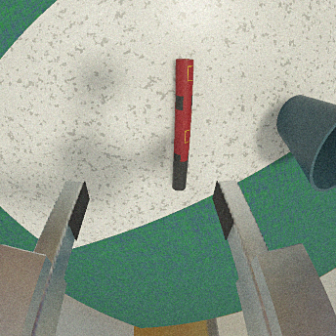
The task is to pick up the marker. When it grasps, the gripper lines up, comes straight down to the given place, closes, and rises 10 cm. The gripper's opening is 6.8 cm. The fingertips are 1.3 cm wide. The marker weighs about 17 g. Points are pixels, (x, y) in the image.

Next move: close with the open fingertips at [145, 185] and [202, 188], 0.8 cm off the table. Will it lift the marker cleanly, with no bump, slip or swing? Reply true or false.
true
